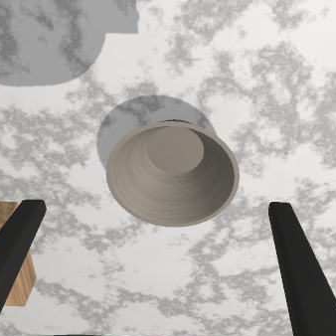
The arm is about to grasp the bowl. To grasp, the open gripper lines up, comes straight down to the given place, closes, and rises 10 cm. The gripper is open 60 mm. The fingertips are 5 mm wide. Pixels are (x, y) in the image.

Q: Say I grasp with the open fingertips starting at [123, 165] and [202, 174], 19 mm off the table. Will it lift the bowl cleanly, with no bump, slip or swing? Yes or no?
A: No
